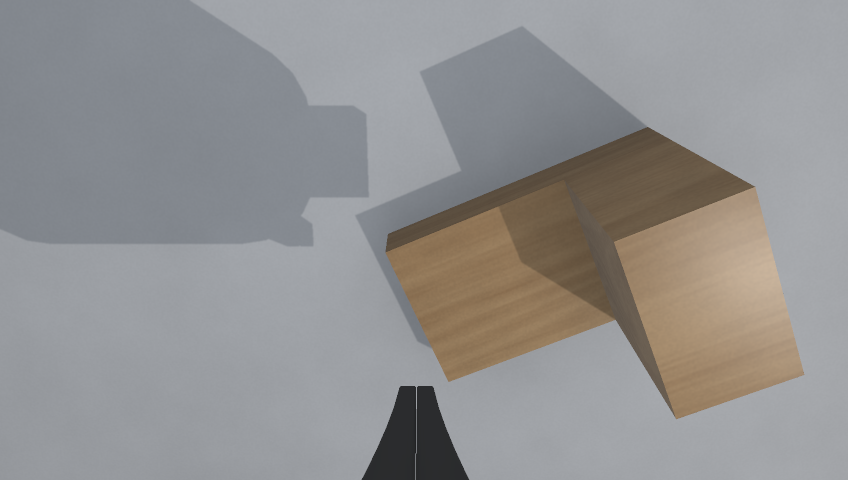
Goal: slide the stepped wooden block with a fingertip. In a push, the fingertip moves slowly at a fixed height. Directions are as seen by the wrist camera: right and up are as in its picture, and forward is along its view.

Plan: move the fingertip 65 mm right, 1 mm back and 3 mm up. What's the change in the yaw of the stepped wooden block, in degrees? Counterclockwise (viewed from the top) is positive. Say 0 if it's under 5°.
20

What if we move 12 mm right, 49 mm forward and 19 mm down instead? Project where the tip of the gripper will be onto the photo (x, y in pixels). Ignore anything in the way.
[456, 419]

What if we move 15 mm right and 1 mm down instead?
[480, 400]
